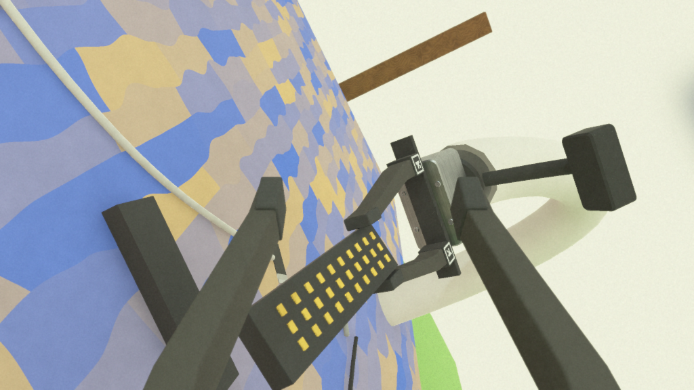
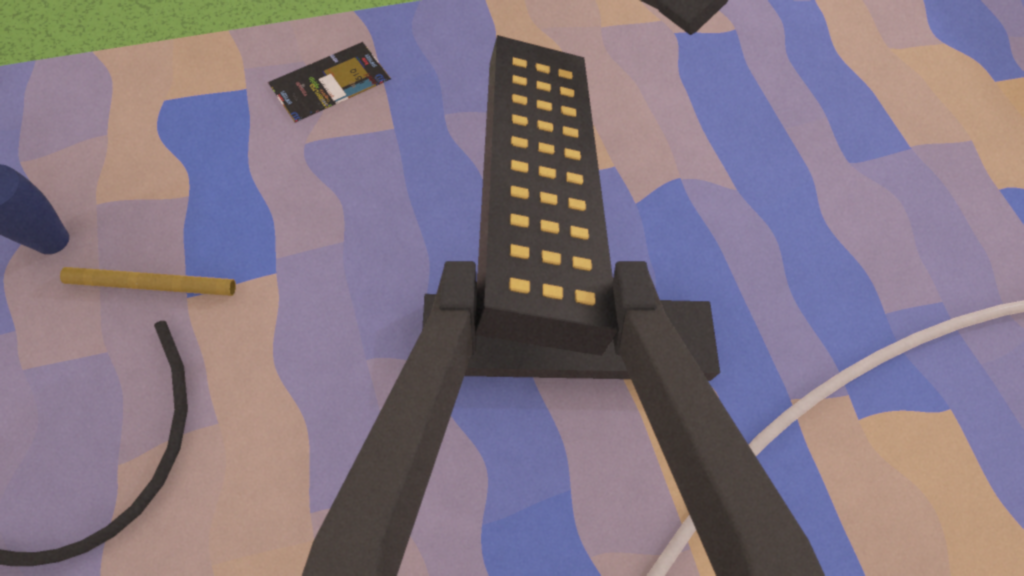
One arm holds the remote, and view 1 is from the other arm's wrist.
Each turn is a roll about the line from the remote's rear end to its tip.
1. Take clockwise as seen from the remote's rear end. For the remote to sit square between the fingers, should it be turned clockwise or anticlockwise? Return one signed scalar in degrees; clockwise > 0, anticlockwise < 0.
-14.9
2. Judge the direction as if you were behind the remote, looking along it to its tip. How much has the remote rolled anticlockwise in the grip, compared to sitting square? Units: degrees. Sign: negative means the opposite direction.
-14.9
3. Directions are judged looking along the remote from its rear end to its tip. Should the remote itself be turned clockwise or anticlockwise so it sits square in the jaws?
Anticlockwise
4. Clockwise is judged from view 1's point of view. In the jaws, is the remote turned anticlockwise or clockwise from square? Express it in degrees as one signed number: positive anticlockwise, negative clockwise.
14.9
